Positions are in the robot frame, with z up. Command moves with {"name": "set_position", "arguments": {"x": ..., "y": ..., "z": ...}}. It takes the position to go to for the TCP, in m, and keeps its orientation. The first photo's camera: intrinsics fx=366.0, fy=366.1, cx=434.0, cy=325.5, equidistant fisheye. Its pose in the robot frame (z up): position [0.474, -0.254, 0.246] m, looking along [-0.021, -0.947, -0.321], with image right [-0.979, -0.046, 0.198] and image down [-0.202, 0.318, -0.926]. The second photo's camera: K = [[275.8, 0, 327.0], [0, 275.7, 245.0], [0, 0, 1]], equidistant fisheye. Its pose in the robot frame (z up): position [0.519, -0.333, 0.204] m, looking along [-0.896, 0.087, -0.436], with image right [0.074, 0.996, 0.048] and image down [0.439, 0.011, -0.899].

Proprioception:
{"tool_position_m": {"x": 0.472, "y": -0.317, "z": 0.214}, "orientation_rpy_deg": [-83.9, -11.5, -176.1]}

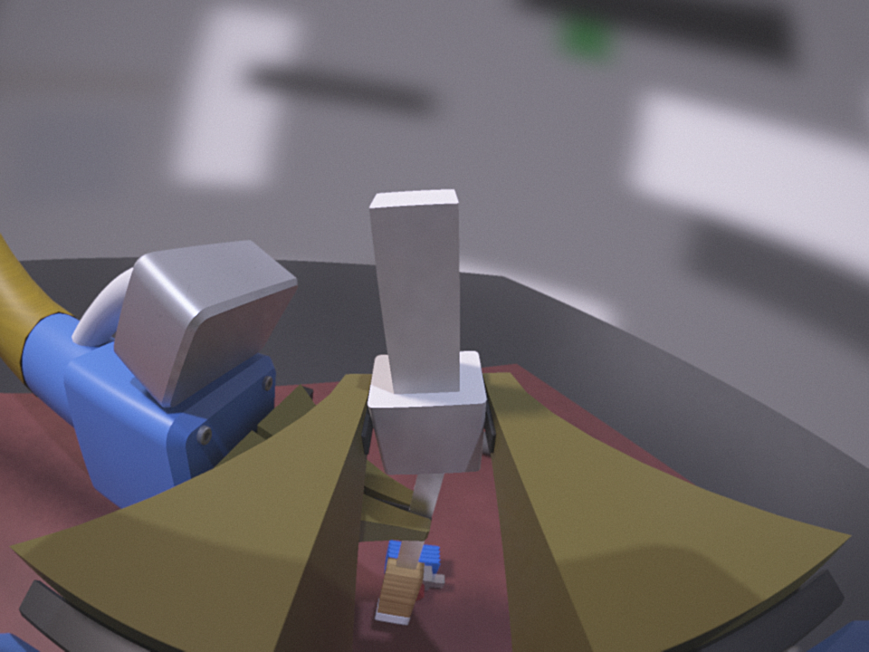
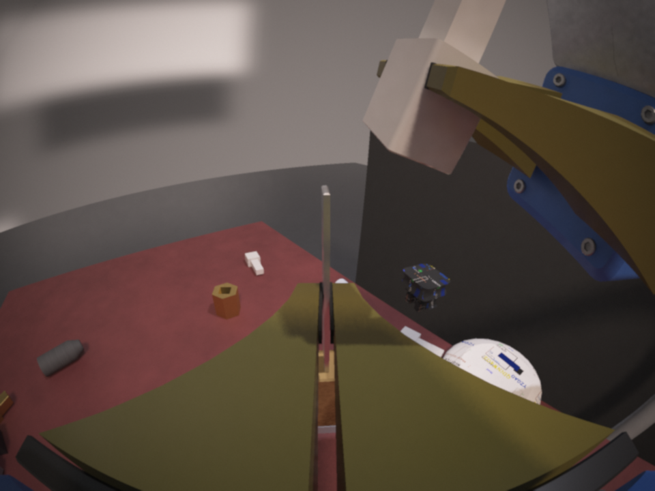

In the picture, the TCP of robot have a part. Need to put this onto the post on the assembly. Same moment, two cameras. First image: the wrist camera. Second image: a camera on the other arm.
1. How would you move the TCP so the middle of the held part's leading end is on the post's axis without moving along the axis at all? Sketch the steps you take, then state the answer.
Now at {"x": 0.472, "y": -0.317, "z": 0.214}
Move by {"x": -0.003, "y": -0.015, "z": -0.001}
x: 0.472 - 0.003 = 0.469
y: -0.317 - 0.015 = -0.332
z: 0.214 - 0.001 = 0.213
=> {"name": "set_position", "arguments": {"x": 0.469, "y": -0.332, "z": 0.213}}
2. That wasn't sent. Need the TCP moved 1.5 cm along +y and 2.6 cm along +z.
{"name": "set_position", "arguments": {"x": 0.472, "y": -0.302, "z": 0.240}}
